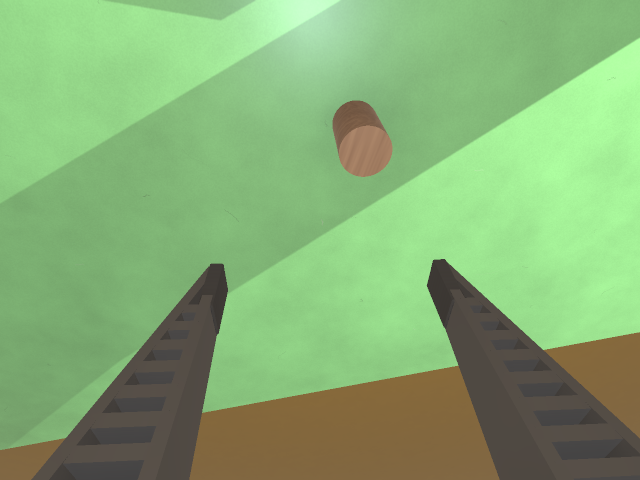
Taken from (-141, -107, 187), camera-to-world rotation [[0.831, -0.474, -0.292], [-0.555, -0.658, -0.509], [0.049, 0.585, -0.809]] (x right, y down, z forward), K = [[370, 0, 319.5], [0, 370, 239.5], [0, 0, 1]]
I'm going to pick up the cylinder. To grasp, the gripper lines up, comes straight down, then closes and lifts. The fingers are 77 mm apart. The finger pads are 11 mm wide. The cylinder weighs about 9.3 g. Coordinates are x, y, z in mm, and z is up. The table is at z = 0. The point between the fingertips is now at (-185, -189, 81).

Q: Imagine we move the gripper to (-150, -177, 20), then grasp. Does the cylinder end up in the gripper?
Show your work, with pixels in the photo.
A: Open fingertips: (284, 139) and (448, 139)
Their height above the table: 20 mm
Way in: clear.
The fingers overlap it by 17 mm from their tips.
Width at the pads: 22 mm
Once gripped, the pads press on it head-on.
Weight: about 9.3 g
Center of mass: (359, 136), 1 mm horizontally from the middle of where it's gripped
The pads can hold that.
Answer: Yes.
